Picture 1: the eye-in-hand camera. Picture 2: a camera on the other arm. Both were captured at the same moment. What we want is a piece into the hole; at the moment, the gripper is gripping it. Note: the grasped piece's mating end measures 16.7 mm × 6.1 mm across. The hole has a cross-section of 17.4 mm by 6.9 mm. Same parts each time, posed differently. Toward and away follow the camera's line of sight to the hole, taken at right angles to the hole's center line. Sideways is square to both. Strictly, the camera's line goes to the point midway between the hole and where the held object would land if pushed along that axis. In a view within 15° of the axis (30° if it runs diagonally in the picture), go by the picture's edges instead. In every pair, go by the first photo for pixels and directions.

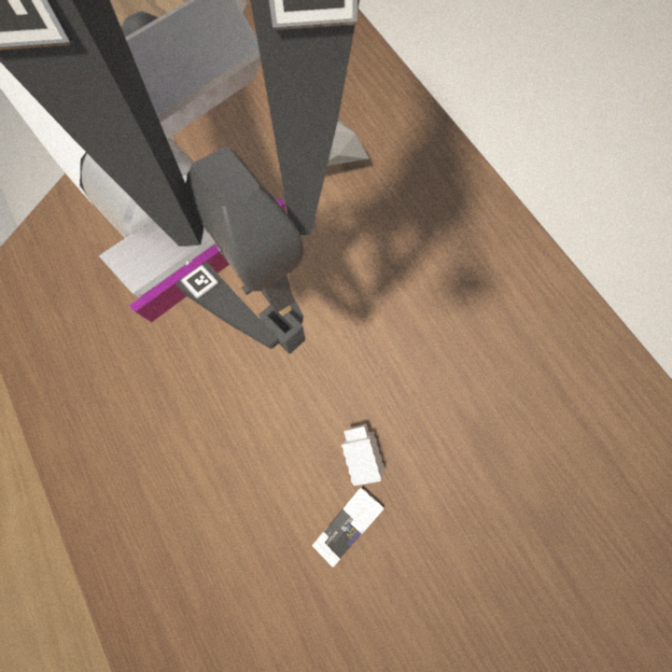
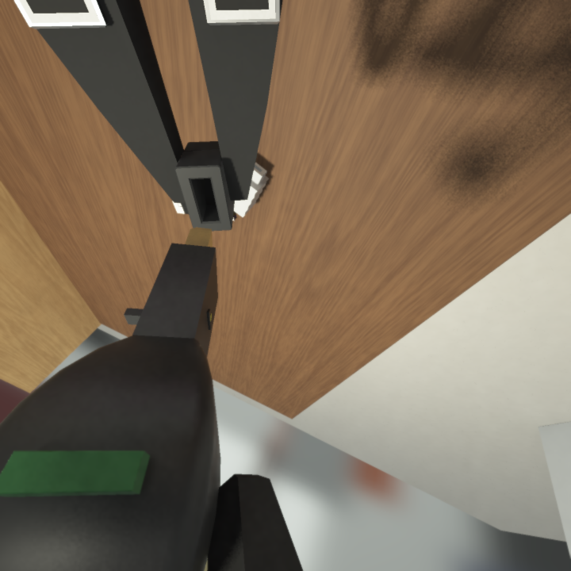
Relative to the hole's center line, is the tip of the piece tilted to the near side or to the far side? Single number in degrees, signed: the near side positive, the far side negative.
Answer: -1

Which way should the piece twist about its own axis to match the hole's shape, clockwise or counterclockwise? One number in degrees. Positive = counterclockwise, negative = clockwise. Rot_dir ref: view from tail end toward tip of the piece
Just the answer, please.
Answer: 9

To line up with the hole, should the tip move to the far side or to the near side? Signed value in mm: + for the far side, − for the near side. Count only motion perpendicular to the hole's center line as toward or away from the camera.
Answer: 1.6

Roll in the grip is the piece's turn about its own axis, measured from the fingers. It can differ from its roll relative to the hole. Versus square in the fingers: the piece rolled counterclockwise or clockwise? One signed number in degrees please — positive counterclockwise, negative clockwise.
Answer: 29

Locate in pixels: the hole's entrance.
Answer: [280, 320]

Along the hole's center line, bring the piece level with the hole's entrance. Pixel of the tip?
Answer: [285, 321]

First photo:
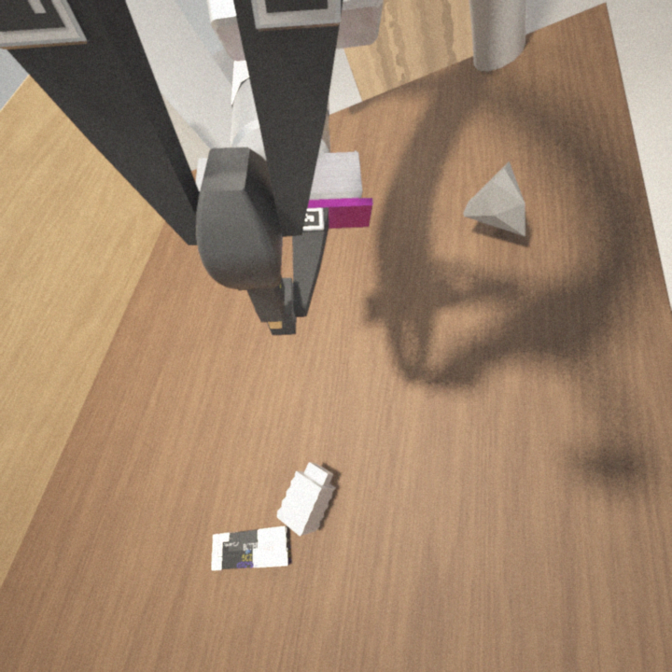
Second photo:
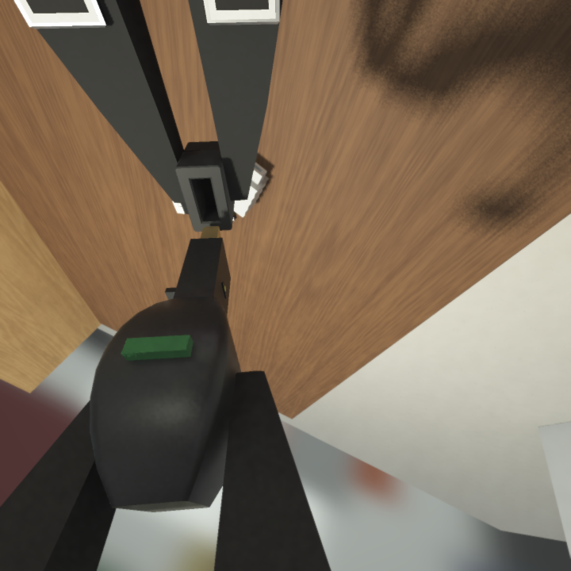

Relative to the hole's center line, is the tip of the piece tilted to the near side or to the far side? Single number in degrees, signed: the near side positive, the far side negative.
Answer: 1

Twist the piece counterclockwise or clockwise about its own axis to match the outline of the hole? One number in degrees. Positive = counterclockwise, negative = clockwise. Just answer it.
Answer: 1

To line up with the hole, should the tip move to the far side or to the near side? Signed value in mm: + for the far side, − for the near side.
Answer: 15.6

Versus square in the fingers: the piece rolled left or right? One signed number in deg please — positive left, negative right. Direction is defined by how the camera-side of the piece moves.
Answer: 4

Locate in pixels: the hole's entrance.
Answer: [278, 295]

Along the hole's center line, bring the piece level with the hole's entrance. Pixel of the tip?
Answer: [278, 319]

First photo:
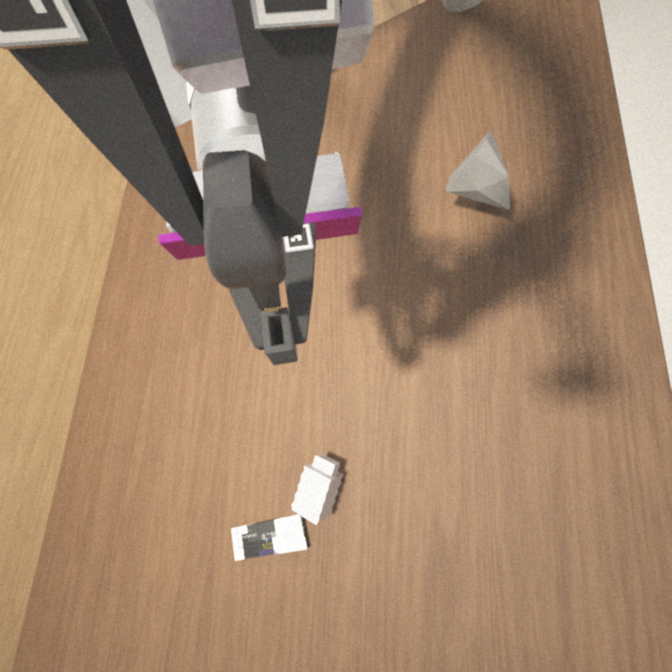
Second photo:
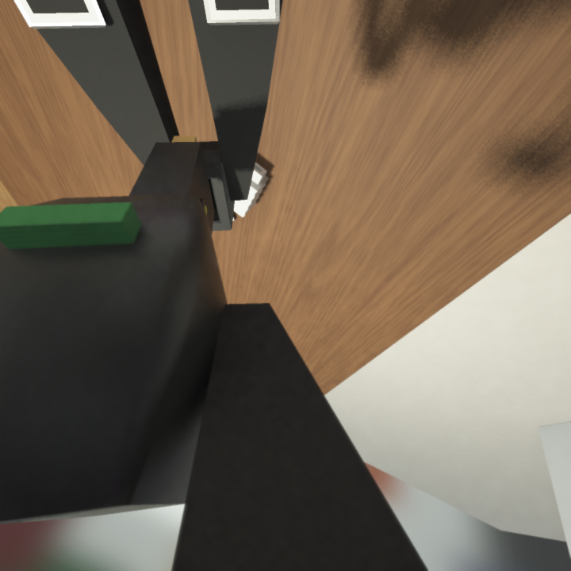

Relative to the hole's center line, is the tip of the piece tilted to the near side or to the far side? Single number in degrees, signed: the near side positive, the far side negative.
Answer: -3

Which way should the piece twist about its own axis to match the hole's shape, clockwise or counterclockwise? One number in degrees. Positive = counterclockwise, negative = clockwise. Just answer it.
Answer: 2

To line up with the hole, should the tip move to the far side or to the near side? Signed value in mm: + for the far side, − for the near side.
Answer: -16.1

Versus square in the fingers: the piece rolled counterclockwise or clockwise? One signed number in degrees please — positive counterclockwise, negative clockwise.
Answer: 1

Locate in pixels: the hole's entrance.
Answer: [276, 329]

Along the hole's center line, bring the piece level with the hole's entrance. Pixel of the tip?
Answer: [273, 303]

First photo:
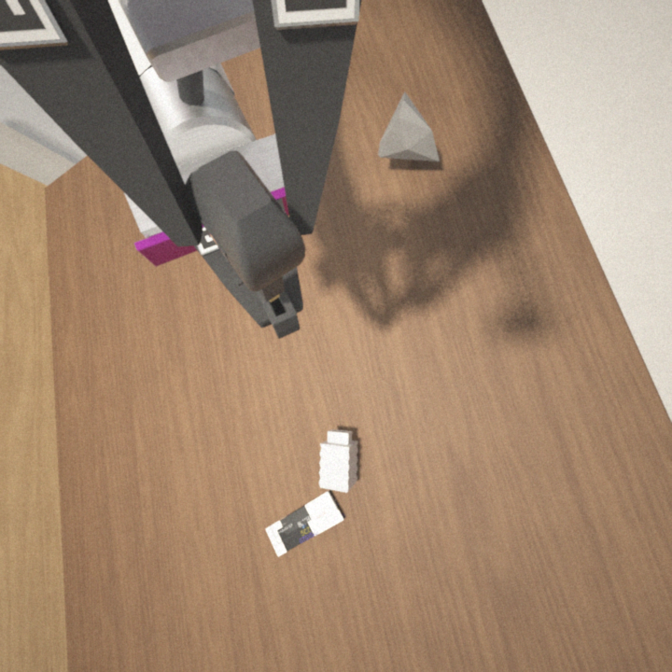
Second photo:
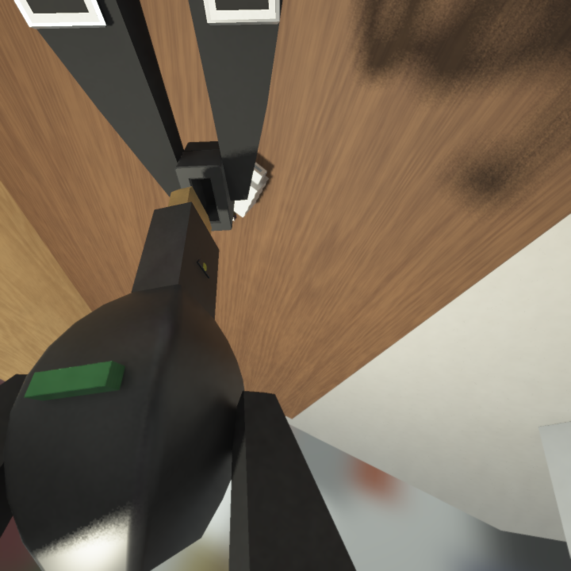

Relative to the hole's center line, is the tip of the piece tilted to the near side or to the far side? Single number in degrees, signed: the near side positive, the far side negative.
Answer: -9

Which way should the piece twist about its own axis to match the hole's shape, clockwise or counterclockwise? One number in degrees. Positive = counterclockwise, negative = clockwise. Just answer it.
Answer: -10

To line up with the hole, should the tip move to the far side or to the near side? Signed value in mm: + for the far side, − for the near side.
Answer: -4.2

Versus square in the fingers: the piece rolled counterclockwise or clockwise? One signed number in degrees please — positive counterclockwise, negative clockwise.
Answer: 30

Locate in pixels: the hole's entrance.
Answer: [276, 301]

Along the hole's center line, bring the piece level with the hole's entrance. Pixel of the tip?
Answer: [270, 296]
